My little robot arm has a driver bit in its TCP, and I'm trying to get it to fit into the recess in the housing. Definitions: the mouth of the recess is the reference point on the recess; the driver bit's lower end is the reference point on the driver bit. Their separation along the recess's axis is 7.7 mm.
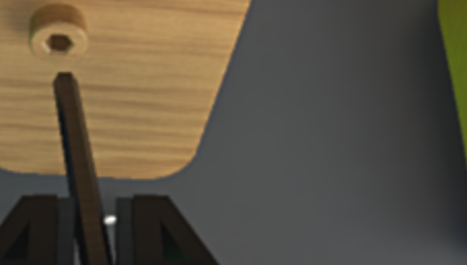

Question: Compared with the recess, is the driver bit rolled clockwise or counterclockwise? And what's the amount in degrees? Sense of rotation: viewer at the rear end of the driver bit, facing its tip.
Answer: Unclear from this view: somewhere between 4° clockwise and 25° counterclockwise. I'd look again from closer, or from another side.
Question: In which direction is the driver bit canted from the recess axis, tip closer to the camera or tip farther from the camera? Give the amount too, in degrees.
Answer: farther, 20°
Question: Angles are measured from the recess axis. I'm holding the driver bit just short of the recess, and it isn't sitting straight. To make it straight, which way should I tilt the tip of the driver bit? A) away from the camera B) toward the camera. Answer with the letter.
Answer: B
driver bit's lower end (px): (64, 80)
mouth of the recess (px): (58, 44)
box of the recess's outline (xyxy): [45, 35, 71, 53]
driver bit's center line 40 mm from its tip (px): (92, 236)
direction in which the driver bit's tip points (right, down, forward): [-0.10, -0.66, 0.74]
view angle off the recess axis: 45°
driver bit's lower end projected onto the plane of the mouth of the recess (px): (64, 46)
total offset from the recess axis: 1.1 mm
